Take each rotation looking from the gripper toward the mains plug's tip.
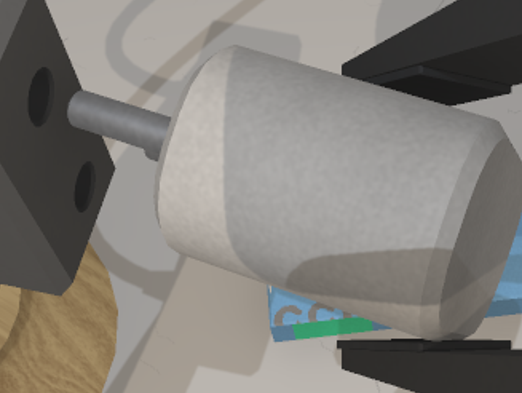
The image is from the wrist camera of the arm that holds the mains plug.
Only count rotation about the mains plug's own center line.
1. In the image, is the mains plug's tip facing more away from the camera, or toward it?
away

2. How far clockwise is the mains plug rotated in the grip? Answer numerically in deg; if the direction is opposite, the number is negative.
3
